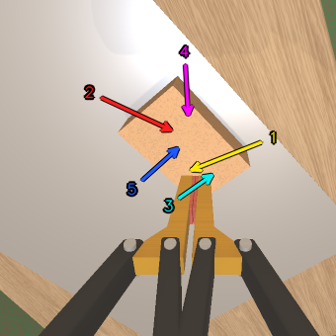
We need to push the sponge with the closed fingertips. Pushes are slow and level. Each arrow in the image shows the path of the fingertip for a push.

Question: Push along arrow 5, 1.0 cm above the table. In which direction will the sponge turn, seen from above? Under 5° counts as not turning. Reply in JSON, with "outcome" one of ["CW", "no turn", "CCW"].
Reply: {"outcome": "no turn"}
